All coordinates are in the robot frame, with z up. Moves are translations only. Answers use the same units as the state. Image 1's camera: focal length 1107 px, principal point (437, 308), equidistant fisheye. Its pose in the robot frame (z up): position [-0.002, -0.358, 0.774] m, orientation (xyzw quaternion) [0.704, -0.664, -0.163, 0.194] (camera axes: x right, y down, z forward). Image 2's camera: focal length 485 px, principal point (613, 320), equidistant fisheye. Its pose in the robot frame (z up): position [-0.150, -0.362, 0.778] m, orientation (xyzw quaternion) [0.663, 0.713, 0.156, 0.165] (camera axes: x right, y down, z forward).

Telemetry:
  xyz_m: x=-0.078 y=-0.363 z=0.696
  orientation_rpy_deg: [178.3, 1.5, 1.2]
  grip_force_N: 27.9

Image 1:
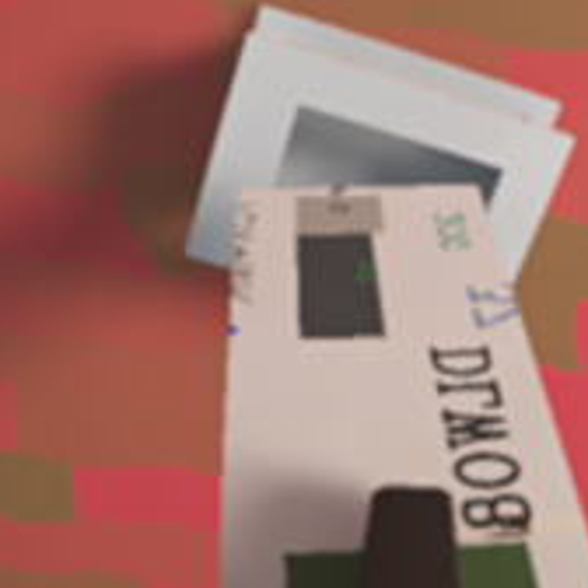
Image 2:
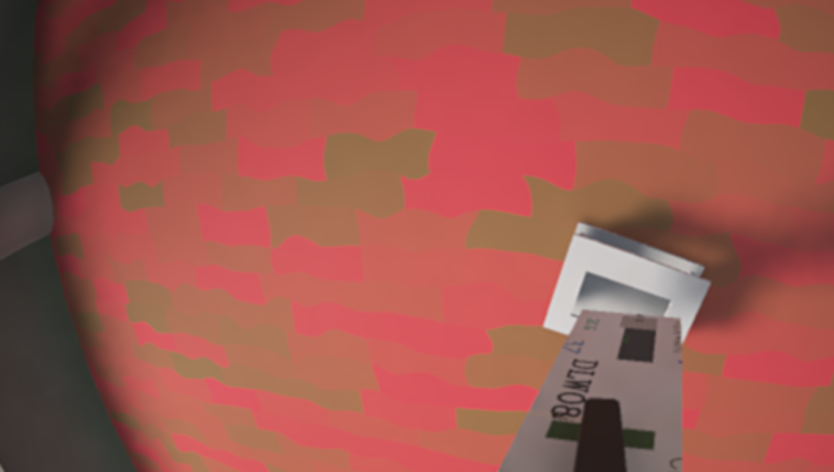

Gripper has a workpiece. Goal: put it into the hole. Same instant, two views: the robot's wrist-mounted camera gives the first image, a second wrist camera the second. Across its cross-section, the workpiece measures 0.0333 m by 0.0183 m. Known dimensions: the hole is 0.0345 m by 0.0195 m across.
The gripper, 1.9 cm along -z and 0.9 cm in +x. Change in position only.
x=0.009 y=0.000 z=-0.019
